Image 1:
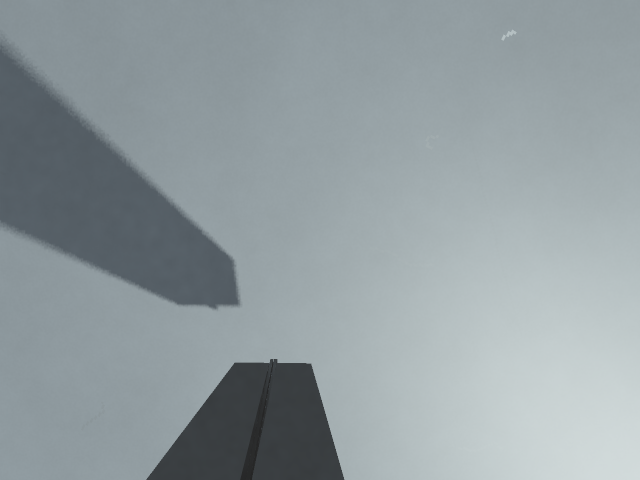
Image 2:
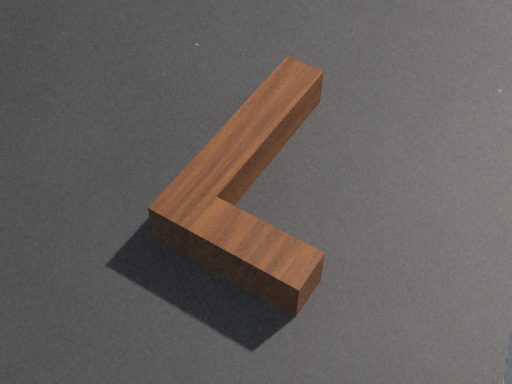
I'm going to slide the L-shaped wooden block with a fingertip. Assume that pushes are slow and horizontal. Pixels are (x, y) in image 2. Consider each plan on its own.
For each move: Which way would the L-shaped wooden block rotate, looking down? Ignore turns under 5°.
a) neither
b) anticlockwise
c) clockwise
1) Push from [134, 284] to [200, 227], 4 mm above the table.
a
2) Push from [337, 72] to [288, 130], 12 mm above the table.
a
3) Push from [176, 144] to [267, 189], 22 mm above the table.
b
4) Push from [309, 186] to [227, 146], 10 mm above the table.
b
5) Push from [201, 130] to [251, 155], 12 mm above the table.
c
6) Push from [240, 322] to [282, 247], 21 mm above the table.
b
